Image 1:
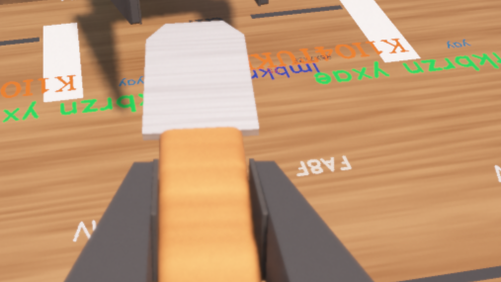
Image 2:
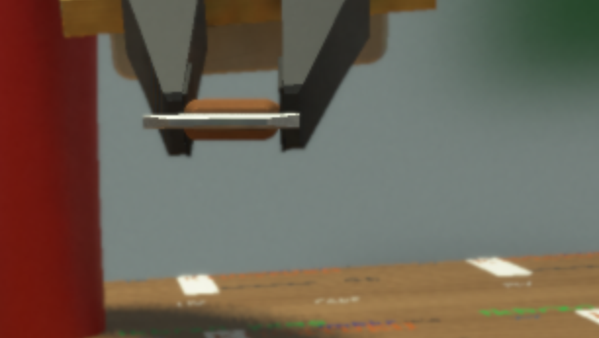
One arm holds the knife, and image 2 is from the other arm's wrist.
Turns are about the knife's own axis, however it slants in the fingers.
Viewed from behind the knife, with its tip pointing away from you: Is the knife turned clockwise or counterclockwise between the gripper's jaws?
Counterclockwise
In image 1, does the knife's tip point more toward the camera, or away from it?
Away
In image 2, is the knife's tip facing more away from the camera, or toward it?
Toward
